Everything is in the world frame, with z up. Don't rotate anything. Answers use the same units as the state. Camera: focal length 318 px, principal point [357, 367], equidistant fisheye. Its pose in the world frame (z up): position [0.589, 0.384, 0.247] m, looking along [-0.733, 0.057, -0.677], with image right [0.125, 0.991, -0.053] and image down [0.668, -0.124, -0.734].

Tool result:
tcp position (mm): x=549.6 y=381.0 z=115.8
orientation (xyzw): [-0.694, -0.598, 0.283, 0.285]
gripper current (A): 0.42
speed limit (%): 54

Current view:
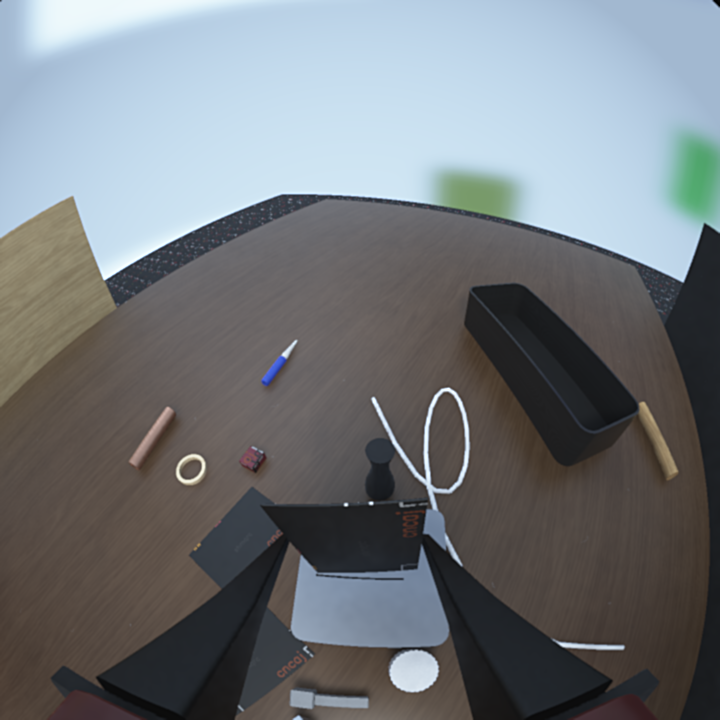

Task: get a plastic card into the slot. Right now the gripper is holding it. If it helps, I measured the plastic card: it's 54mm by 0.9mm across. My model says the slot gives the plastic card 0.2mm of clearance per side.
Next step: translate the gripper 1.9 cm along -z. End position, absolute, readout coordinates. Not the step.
x=549.6 y=381.0 z=96.8
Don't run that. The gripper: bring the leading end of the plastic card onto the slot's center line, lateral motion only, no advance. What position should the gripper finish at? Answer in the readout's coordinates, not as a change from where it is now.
x=547.6 y=375.8 z=115.8
